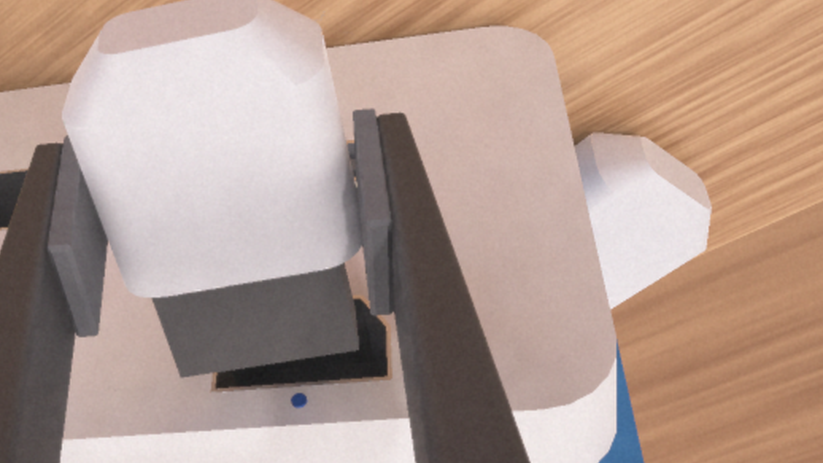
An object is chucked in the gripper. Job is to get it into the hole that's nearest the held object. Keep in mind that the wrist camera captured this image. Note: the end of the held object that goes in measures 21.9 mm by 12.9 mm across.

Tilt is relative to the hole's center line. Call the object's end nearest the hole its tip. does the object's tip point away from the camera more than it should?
no
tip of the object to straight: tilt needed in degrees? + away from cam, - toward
+8°
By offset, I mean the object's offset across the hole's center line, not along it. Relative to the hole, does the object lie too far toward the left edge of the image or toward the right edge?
It lies too far toward the left edge.
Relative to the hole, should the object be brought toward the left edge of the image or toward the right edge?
It should be brought toward the right edge.
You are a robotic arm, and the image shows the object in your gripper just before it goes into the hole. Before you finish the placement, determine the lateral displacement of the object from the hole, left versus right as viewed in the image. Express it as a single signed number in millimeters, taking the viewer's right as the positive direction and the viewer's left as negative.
-4 mm
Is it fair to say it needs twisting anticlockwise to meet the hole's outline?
No
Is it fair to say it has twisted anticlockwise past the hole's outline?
Yes
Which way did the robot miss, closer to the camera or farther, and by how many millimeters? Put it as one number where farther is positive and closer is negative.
-3 mm
